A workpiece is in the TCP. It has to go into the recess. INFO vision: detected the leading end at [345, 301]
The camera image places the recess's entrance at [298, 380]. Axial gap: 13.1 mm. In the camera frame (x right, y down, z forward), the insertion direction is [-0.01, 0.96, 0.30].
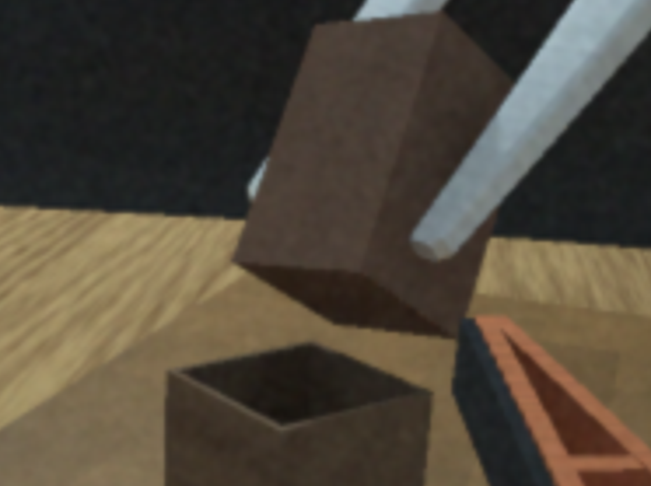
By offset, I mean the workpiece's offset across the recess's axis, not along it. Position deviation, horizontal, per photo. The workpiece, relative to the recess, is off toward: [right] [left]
Right

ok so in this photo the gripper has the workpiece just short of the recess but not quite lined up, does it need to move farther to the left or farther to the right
farther to the left

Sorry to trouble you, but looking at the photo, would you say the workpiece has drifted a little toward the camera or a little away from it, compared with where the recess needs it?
away

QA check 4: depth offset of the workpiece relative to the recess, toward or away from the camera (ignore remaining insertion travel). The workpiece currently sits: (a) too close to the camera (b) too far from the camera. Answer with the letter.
b

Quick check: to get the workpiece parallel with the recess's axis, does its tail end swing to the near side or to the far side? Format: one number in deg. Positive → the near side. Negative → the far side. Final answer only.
30

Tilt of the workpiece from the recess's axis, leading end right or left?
Left

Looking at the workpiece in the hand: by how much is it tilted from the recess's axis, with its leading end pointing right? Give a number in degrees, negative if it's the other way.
-15
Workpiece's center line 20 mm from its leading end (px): [381, 192]
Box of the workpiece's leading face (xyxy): [230, 262, 458, 340]
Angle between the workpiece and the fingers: 18°
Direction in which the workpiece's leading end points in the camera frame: [-0.34, 0.92, -0.17]
